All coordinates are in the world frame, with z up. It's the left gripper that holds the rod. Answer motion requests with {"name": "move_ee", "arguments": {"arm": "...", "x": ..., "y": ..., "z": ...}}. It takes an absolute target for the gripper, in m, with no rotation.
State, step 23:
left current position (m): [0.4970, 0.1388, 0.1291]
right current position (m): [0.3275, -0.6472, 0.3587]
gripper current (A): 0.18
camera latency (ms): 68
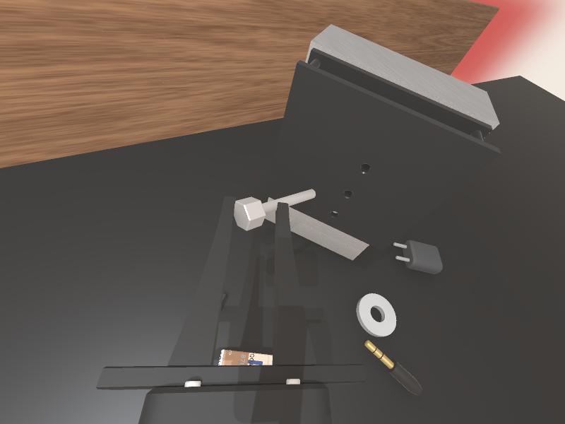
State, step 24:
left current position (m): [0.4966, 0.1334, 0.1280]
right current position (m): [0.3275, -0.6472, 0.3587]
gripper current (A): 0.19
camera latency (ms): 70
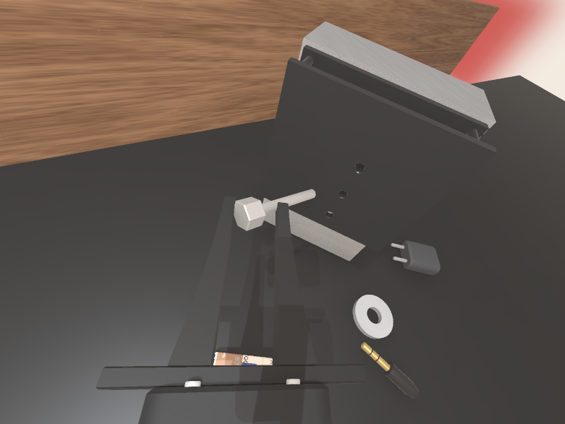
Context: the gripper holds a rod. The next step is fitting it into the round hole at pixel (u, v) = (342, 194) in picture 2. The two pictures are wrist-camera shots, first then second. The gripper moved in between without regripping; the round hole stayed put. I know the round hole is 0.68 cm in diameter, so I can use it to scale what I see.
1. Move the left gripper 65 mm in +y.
{"name": "move_ee", "arguments": {"arm": "left", "x": 0.4966, "y": 0.1984, "z": 0.1280}}
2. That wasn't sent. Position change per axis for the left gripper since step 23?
[-0.0004, -0.0054, -0.0011]
